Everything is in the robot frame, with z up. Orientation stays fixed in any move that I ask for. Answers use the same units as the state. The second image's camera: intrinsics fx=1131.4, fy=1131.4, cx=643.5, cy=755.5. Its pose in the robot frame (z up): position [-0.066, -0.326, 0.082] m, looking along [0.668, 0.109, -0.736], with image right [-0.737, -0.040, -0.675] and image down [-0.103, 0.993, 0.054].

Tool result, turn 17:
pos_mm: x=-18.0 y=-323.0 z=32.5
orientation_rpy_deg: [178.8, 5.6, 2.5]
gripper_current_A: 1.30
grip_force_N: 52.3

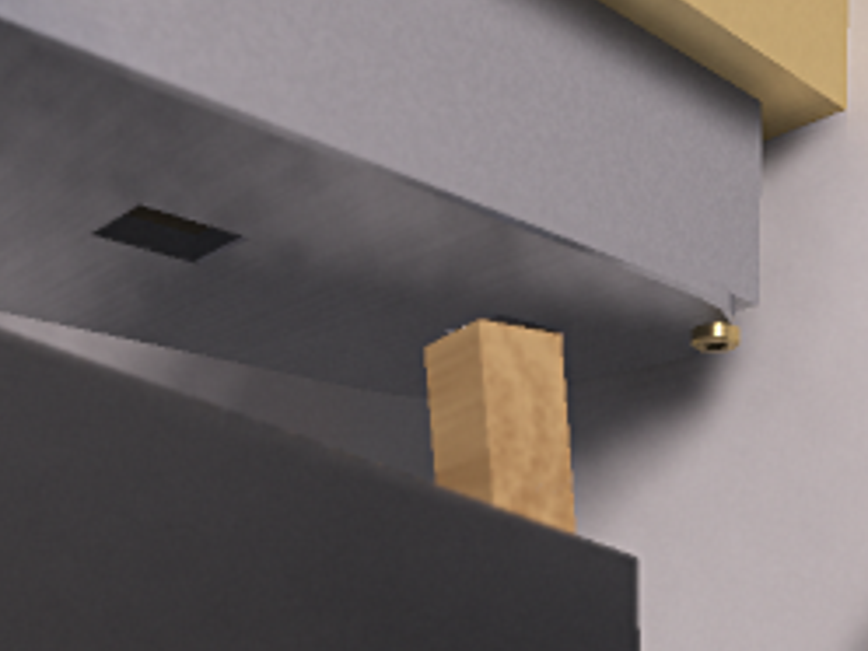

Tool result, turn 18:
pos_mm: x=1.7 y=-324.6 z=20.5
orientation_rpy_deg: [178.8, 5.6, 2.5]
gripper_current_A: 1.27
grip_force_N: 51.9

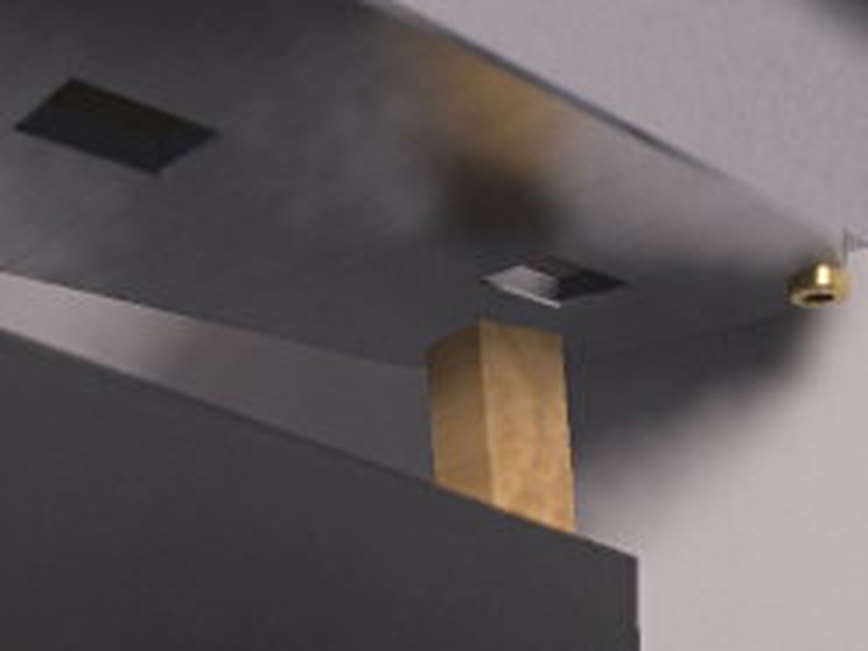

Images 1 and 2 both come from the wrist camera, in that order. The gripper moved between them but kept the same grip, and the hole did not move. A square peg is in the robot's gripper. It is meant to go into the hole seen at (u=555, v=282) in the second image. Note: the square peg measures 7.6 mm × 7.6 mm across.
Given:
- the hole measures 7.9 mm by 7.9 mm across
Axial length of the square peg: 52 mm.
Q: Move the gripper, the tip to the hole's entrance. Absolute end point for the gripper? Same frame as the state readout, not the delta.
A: x=-2.4 y=-328.9 z=17.9

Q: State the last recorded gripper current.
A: 1.27 A

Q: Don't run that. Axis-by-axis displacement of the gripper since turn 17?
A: x=19.7 y=-1.6 z=-12.0
